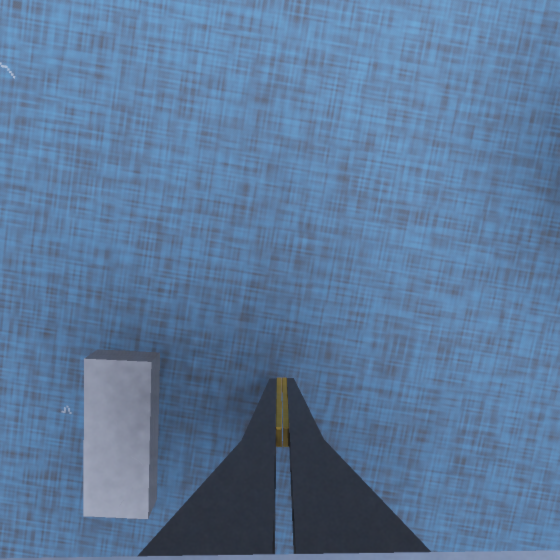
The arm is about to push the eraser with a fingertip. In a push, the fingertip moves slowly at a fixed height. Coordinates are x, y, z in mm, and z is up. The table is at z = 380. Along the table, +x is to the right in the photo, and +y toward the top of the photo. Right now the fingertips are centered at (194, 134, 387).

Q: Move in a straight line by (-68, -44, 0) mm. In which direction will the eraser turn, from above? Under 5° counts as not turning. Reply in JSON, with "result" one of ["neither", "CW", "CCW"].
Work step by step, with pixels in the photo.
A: The push goes from (281, 384) to (80, 509).
In the photo, it goes mostly left.
The center of mass is at (122, 432).
The push's line passes below the center of mass.
Pushing left, below the center of mass, turns it clockwise.
Answer: {"result": "CW"}

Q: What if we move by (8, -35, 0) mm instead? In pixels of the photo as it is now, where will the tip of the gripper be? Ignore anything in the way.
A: (304, 484)

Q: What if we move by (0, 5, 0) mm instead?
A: (281, 369)
